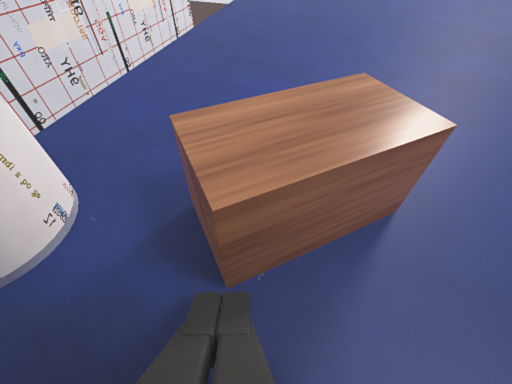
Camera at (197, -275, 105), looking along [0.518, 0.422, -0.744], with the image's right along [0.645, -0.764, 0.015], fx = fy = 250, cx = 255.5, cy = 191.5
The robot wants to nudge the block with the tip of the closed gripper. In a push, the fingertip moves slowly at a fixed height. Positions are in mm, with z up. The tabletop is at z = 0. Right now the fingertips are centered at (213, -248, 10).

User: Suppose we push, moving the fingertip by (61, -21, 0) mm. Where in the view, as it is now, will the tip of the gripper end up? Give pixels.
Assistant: (353, 229)

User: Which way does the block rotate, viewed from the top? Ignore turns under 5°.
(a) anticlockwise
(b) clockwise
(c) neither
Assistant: c

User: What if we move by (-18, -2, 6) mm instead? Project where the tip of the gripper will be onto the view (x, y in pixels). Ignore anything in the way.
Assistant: (183, 354)

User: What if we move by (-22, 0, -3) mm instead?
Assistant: (176, 362)
